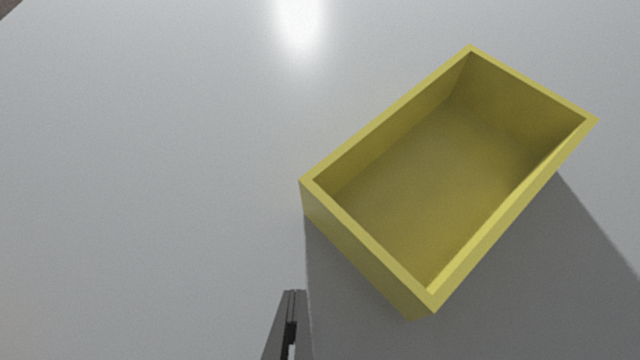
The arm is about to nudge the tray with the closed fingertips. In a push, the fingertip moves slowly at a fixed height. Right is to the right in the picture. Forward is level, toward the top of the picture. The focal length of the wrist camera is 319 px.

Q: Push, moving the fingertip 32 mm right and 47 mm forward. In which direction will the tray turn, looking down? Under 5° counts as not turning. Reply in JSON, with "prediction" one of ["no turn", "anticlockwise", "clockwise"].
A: {"prediction": "clockwise"}
